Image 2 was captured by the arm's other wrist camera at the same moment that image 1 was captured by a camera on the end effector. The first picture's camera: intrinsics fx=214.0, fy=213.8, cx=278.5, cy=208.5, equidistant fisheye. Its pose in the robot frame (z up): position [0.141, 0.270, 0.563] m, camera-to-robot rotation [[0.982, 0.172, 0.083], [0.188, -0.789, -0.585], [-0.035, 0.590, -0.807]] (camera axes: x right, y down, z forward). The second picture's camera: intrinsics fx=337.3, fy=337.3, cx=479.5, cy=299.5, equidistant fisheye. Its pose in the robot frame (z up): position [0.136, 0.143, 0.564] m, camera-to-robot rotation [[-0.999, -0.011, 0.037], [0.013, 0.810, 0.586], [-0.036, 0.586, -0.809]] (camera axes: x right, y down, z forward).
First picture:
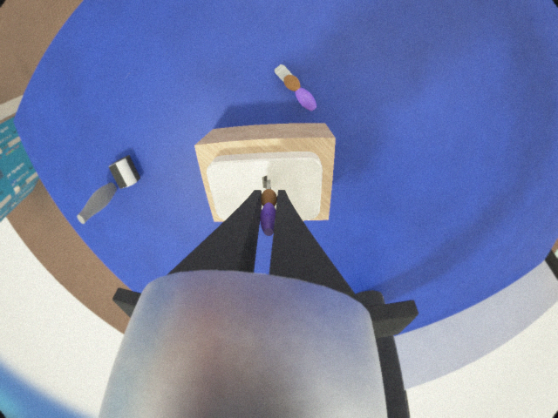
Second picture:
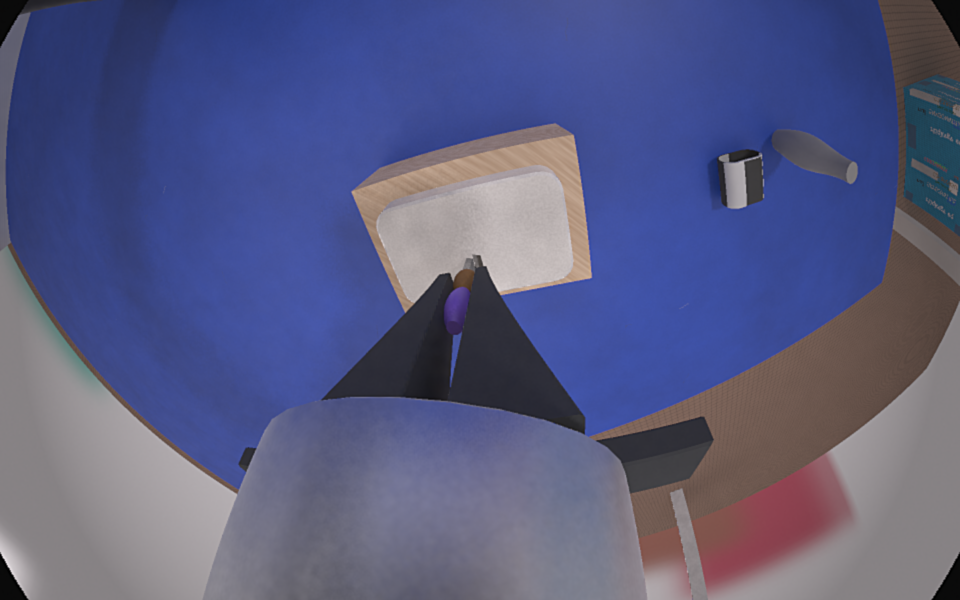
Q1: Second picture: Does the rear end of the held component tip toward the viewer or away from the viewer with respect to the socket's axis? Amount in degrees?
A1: toward, 3°

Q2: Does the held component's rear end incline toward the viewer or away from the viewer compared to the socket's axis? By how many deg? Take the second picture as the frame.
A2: toward, 3°
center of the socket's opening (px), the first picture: [265, 182]
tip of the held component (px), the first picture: [269, 183]
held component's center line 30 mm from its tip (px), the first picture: [268, 217]
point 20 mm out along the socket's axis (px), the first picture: [261, 201]
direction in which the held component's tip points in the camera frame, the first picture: [-0.03, -0.64, 0.76]
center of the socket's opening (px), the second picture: [479, 264]
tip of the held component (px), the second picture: [472, 264]
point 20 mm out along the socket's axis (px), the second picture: [476, 294]
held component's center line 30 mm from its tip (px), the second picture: [459, 308]
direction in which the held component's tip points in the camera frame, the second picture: [0.11, -0.54, 0.84]
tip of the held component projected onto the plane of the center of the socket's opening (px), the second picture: [472, 264]
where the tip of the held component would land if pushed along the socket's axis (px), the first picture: [269, 183]
